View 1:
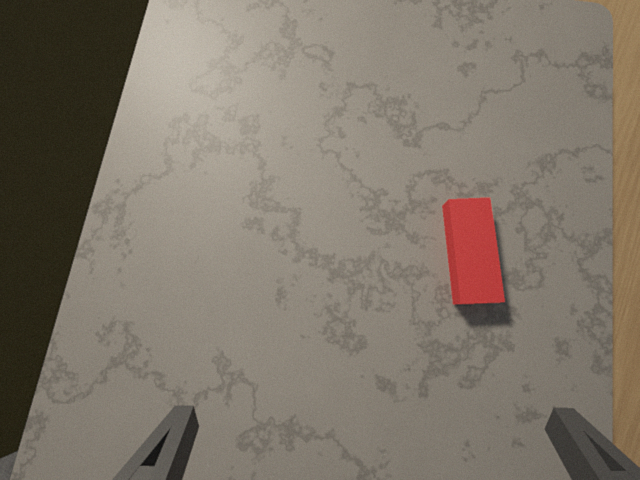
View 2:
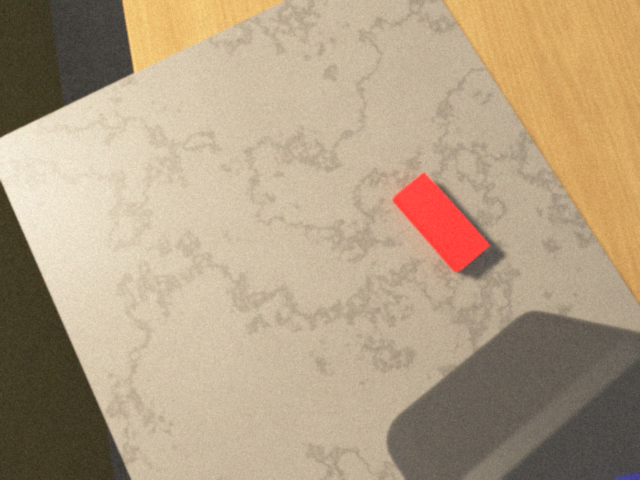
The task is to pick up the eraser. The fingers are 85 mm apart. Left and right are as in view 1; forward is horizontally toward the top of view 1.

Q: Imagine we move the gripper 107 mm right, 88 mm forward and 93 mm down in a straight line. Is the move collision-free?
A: Yes.
